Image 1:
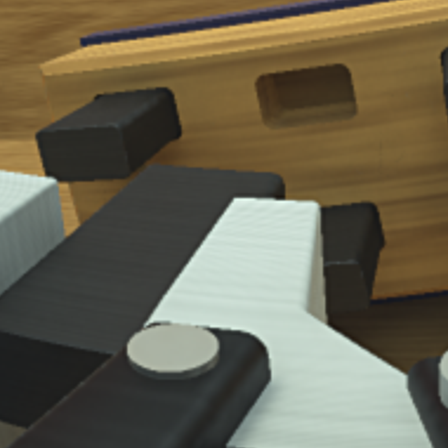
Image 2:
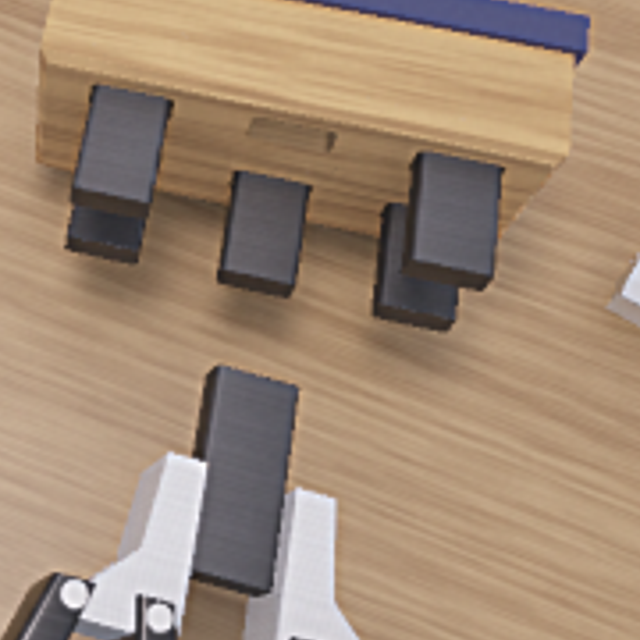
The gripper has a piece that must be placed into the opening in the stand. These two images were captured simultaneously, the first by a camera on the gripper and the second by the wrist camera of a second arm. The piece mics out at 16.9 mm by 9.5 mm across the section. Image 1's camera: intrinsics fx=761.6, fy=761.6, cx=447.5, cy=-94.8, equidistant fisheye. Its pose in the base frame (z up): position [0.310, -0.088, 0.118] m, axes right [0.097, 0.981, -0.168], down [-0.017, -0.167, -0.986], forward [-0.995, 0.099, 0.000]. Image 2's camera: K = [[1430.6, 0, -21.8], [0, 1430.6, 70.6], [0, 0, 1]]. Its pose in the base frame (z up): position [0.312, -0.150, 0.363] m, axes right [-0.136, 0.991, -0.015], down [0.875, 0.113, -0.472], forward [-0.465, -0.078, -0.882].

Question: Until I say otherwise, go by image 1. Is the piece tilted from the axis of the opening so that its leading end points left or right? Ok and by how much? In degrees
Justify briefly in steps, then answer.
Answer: Leading end at (215, 206)
30 mm back along its center line: (113, 338)
If it were straight, that would be at (113, 338)
The difference has a component of 0.0 px left
At about 11.29 px/mm, that's 0.0 / 11.29 = 0.0 mm
Its back end leans asin(0.0 / 30) = 0° that way
Answer: 0°
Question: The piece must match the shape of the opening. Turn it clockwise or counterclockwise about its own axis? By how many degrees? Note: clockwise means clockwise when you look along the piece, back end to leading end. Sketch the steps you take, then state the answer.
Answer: Across its leading end, its midline runs from (148, 199) to (286, 211)
Matched to the opening, that would run from (150, 210) to (285, 199)
So it's rolled about 10° clockwise
Answer: counterclockwise, 10°
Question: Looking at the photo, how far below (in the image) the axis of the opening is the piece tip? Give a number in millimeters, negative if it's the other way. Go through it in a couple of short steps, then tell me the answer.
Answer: Leading end at (215, 206), opening at (305, 97)
Gap along the axis ≈ 54.8 mm
Pushed straight in, it lands at (302, 93)
Its miss has a component of 3.4 px toward the top of the picture
Scale that way ≈ 5.25 px/mm
Offset = 3.4 / 5.25 = 0.6 mm
Answer: -0.6
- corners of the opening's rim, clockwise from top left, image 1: (253, 75), (348, 62), (359, 118), (264, 130)
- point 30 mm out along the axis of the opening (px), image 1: (268, 147)
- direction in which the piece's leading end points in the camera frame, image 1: [0.00, 0.00, 1.00]
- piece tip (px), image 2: (252, 380)
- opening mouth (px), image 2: (291, 135)
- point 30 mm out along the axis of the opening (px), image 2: (271, 265)
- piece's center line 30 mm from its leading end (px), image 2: (228, 535)
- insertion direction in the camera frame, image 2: [0.23, -0.86, 0.46]
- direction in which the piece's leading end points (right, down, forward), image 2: [0.23, -0.86, 0.46]
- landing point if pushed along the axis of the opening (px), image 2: (289, 133)
